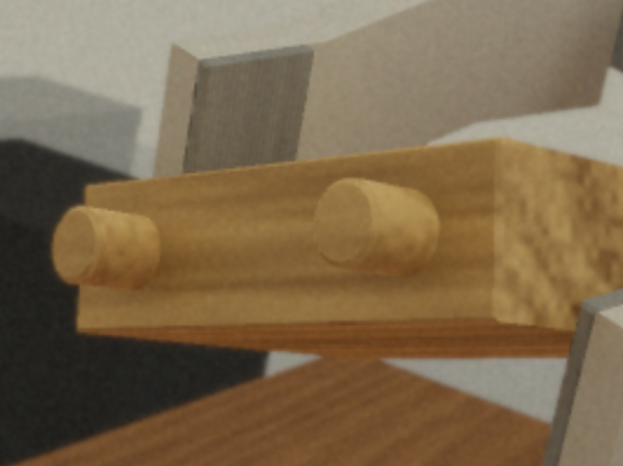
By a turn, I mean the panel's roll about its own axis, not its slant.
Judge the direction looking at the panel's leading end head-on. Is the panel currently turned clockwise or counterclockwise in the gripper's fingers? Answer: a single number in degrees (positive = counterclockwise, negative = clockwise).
29
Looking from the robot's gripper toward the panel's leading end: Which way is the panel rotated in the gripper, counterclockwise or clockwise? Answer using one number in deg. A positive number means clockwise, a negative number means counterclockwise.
29
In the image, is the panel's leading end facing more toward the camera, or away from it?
Toward
